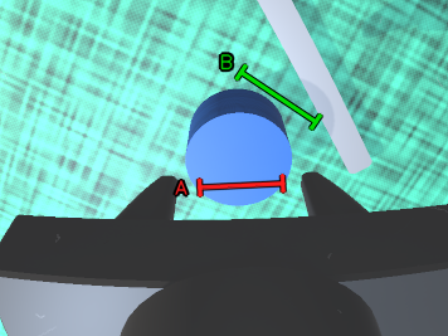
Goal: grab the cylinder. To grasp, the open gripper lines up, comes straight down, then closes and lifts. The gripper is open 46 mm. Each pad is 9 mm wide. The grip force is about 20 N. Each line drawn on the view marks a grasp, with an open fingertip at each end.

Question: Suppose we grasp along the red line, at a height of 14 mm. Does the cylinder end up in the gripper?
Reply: No
